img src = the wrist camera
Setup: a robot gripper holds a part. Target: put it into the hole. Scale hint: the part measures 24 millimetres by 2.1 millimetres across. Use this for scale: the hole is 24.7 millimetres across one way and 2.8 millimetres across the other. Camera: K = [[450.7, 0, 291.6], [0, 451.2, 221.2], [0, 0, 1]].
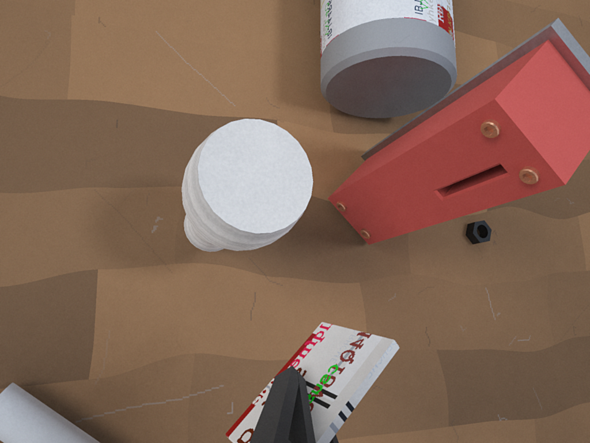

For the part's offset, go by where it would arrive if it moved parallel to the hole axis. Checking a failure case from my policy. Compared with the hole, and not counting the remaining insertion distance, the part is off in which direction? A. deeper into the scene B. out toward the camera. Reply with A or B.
B
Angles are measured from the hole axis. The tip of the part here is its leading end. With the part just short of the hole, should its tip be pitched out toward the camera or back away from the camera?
Out toward the camera
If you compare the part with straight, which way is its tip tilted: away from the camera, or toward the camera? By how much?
Away from the camera, 2 degrees
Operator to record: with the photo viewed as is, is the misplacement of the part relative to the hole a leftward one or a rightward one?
Rightward
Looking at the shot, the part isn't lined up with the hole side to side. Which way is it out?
Right
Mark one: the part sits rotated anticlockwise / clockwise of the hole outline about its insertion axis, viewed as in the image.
clockwise
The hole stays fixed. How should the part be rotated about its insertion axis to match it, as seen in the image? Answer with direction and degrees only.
counterclockwise 13 degrees
